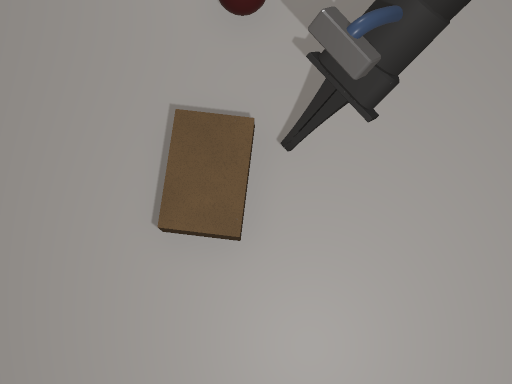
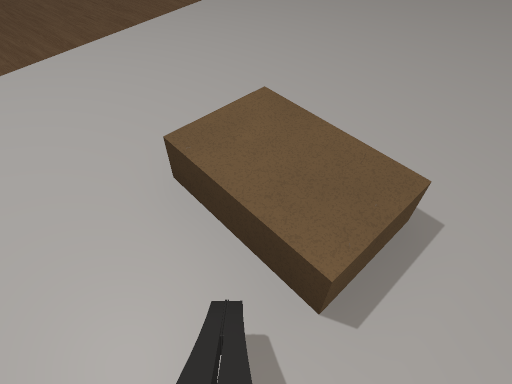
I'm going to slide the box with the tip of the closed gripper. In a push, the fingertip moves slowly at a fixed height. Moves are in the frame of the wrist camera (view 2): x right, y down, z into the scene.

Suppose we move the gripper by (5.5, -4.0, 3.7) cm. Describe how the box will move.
It slides, and turns counterclockwise by about 25° (seen from above).

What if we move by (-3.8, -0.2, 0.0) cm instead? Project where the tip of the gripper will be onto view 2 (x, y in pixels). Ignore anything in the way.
(136, 303)

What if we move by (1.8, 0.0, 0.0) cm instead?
(269, 307)
